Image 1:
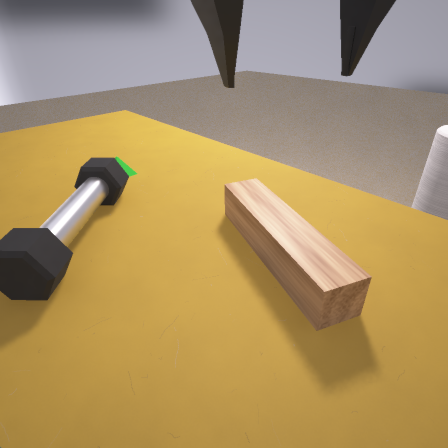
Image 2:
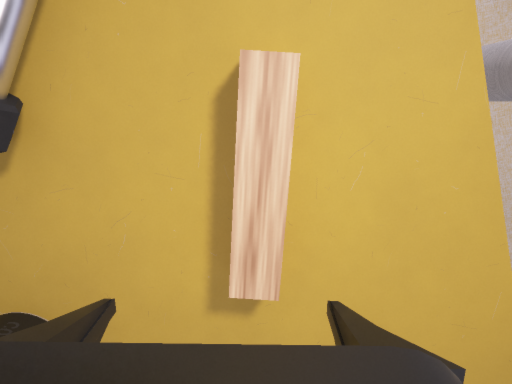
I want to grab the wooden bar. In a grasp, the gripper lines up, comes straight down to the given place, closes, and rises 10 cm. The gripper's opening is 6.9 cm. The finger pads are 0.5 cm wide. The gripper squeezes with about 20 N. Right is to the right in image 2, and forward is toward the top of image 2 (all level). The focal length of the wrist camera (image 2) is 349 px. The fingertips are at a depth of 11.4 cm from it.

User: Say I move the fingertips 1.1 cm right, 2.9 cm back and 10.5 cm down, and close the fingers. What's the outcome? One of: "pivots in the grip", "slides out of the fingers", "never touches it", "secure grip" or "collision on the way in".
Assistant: secure grip
